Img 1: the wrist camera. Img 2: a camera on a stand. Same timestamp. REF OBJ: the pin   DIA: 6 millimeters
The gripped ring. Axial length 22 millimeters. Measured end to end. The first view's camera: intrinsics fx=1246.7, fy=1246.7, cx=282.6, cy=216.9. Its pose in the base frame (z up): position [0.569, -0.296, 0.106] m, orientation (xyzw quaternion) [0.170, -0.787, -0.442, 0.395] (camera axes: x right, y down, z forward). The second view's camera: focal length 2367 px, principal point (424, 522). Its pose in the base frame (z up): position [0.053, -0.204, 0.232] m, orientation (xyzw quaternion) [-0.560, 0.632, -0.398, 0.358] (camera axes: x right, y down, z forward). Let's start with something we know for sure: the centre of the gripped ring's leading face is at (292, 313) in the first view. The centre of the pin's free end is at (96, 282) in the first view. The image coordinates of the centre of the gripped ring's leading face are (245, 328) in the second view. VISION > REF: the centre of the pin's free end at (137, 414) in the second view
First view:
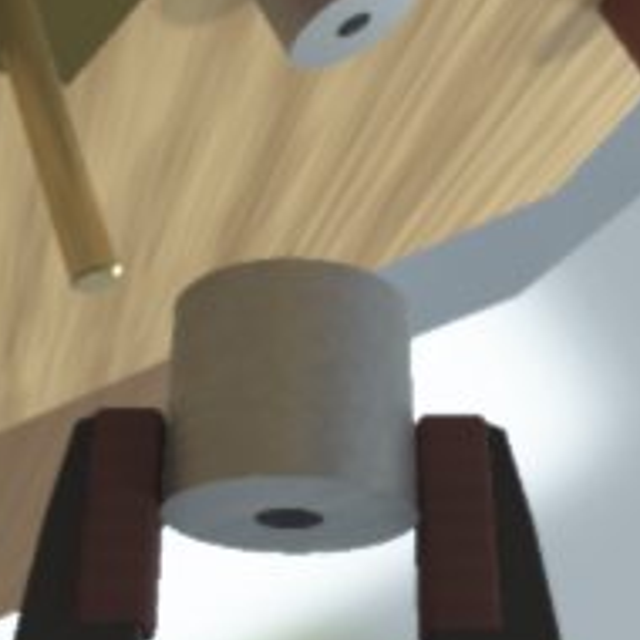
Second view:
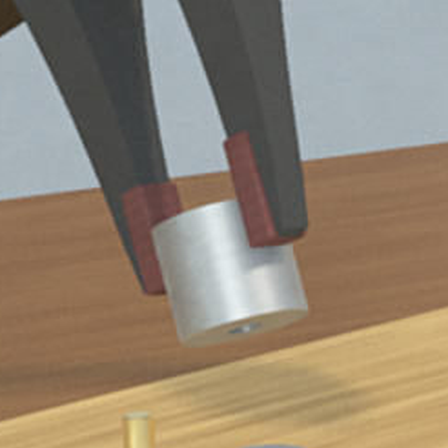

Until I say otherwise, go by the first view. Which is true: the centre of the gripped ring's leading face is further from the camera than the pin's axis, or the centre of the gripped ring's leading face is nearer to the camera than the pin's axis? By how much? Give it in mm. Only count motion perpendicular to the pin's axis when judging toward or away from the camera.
11 mm nearer

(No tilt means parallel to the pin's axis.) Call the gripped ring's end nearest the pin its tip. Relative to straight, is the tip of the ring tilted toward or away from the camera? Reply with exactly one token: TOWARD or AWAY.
AWAY

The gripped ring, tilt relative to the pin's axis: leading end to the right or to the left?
right

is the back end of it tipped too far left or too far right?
left
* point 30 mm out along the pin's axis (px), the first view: (172, 524)
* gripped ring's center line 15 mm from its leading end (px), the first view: (290, 451)
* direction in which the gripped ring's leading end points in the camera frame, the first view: [0.02, -0.86, 0.51]
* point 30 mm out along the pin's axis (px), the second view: (128, 256)
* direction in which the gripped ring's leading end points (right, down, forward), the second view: [0.26, 0.97, -0.04]
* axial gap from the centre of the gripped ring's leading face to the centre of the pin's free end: 16 mm
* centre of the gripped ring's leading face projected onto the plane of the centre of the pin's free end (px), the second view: (249, 414)
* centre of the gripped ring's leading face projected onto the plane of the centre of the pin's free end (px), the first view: (242, 185)

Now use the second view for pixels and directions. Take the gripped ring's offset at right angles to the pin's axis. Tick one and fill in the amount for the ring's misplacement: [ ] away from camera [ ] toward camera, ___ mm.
Toward camera, 6 mm

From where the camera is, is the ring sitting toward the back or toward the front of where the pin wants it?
front
